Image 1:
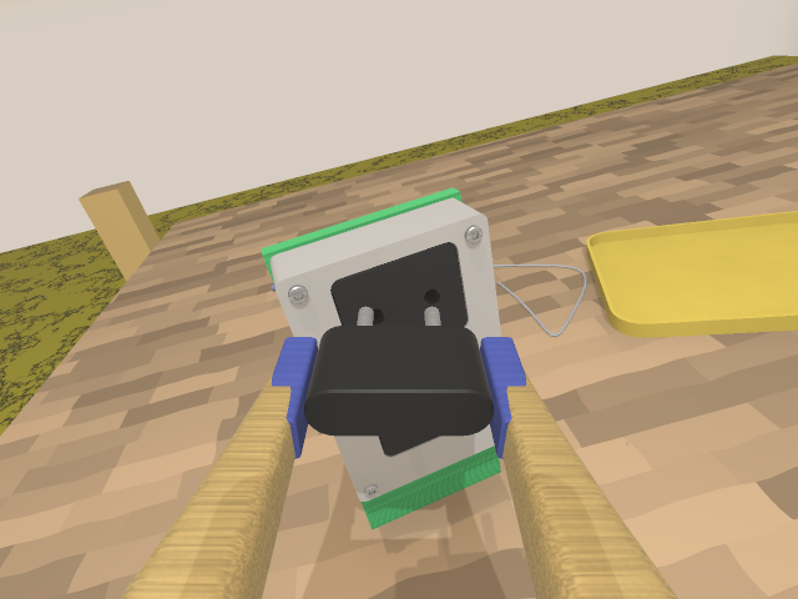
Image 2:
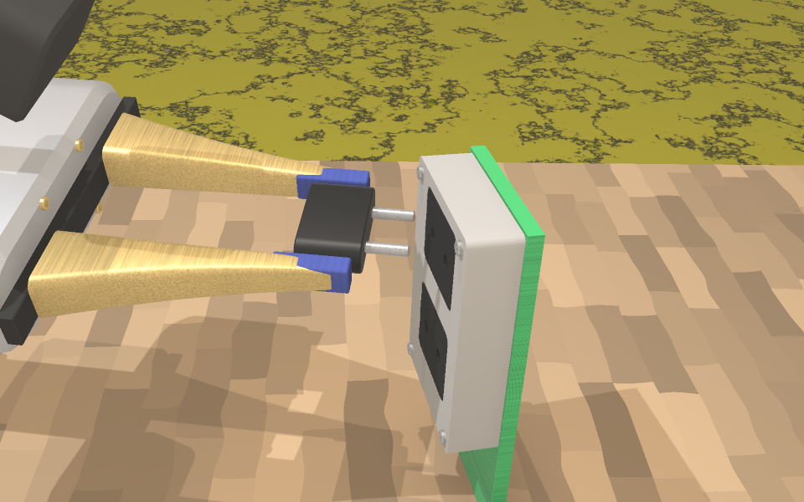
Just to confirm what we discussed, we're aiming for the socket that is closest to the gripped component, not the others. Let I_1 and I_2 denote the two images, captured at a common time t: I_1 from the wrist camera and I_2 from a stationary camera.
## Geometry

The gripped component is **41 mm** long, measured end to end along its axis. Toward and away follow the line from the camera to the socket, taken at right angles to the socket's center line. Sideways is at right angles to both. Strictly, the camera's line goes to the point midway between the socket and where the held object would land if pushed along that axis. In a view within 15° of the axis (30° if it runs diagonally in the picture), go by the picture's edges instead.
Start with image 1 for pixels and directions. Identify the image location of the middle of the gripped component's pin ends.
[399, 312]
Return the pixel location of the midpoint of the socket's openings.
[404, 306]
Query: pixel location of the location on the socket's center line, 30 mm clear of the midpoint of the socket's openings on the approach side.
[442, 357]
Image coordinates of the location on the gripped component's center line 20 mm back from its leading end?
[399, 354]
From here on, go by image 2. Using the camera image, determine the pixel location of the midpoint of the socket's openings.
[438, 247]
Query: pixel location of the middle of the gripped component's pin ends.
[412, 233]
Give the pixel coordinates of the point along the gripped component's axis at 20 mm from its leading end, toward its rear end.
[358, 228]
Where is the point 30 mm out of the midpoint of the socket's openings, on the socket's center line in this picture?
[359, 254]
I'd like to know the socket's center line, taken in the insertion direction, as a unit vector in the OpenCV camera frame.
[0.98, -0.09, 0.20]
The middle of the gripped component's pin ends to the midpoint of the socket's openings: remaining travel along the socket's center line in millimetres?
10 mm
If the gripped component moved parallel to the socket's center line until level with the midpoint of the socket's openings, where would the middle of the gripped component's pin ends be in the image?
[436, 231]
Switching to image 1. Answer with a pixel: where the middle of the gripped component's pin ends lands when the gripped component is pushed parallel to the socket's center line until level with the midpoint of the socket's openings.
[389, 298]
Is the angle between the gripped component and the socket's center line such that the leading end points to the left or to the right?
right
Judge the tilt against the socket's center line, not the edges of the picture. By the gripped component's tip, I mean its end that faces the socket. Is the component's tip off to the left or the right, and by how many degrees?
The right, 18°
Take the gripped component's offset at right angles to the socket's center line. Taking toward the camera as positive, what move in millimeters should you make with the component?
-6 mm
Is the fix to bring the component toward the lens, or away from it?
Away from the lens, 6 mm.
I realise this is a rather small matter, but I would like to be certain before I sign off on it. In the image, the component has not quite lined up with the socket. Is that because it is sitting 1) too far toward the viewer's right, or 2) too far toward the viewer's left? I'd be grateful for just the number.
2
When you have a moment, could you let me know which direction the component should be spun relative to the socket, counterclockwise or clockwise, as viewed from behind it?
Counterclockwise
